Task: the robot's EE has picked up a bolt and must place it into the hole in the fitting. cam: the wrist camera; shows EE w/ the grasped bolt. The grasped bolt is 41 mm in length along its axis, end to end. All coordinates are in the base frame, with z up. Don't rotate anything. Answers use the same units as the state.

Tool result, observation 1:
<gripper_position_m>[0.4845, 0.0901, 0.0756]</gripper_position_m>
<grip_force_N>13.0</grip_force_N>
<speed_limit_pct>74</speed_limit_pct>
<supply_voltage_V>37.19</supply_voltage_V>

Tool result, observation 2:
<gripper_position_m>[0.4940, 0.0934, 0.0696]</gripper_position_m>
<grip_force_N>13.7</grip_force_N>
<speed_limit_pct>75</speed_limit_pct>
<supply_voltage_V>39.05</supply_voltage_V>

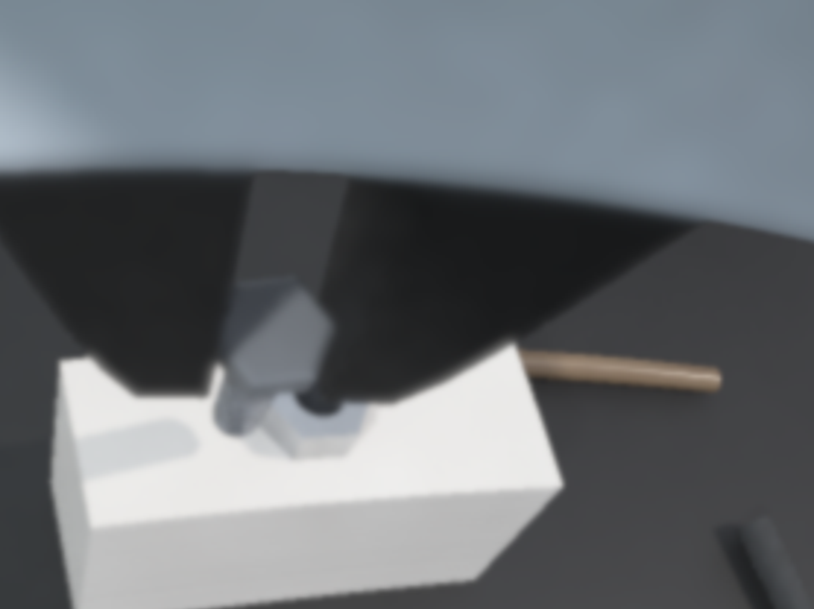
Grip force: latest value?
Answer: 13.7 N
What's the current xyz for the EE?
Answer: [0.4940, 0.0934, 0.0696]
